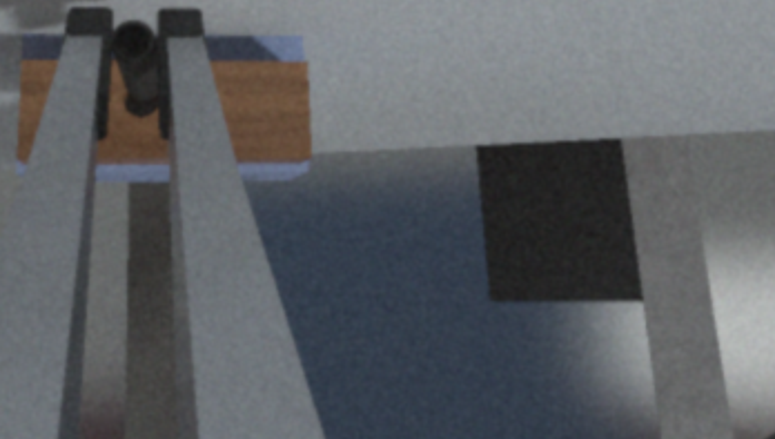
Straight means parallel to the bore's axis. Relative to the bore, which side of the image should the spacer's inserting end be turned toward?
Left

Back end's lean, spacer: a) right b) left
b

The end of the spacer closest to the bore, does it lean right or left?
It leans right.

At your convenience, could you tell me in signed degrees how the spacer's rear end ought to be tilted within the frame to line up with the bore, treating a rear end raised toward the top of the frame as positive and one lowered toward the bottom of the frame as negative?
-4°

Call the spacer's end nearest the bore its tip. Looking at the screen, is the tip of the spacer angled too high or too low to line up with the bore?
Too low
